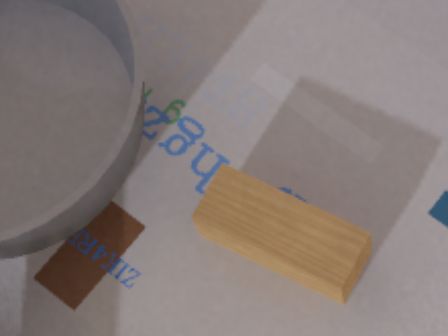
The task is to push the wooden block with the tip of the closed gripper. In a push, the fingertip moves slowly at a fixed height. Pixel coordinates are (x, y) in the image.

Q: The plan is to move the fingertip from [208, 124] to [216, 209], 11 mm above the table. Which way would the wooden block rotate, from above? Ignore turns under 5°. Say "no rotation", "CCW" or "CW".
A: CCW
